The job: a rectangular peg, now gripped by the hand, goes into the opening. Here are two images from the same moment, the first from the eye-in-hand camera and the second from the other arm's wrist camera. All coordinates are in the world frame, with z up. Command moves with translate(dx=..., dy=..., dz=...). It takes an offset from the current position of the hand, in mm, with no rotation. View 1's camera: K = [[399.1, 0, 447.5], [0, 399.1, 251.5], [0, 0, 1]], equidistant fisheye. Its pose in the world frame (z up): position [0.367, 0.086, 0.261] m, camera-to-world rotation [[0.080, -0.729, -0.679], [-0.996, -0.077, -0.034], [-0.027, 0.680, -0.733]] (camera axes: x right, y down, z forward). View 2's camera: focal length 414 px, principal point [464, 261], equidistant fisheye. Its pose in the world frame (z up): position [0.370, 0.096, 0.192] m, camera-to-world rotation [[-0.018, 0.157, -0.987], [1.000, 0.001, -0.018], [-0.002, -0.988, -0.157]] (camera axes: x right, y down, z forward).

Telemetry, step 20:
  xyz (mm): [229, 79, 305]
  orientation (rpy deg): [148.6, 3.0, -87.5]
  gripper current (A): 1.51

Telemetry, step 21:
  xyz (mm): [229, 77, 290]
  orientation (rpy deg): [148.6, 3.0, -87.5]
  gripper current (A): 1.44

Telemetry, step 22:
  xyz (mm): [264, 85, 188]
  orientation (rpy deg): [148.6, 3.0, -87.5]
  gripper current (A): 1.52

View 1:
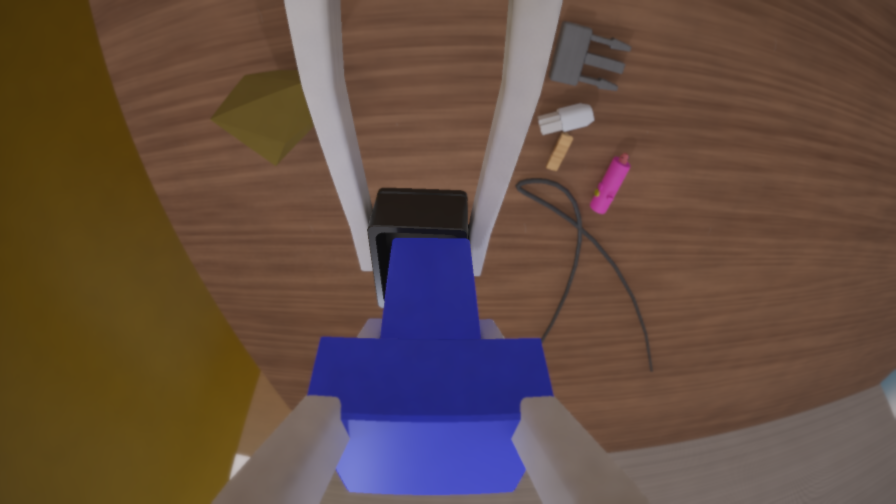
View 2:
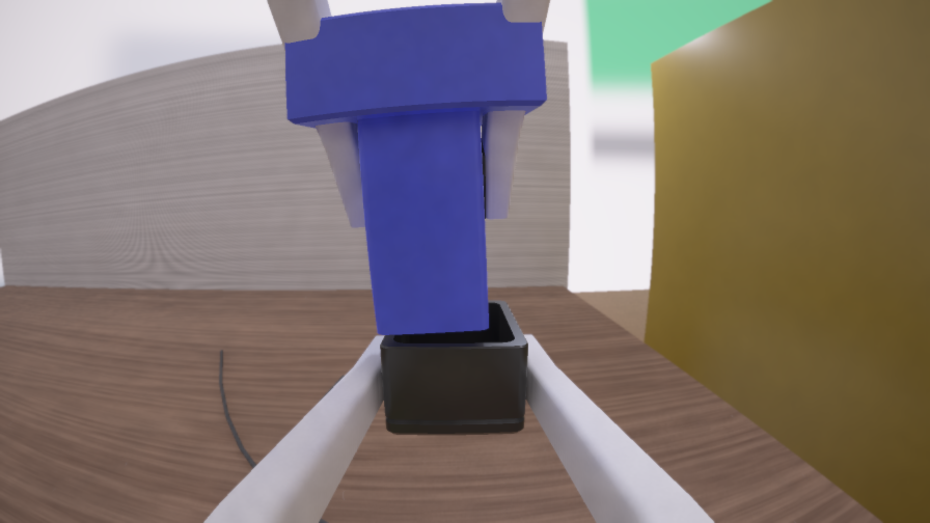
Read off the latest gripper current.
1.52 A

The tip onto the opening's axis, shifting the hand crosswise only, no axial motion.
translate(dx=-3, dy=5, dz=0)

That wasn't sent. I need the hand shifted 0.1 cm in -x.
translate(dx=-1, dy=0, dz=0)
